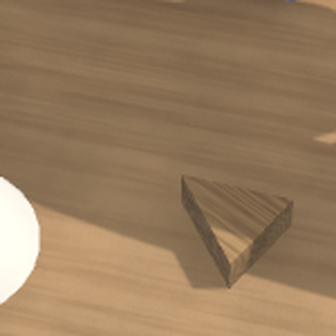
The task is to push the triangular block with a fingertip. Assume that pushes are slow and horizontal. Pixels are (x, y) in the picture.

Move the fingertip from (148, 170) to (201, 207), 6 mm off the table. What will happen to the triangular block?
It slides along with almost no turn.
